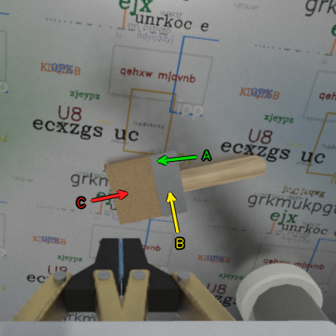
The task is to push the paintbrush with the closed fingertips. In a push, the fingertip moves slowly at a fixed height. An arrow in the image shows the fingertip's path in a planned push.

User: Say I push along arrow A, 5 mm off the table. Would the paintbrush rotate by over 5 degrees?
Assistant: Yes
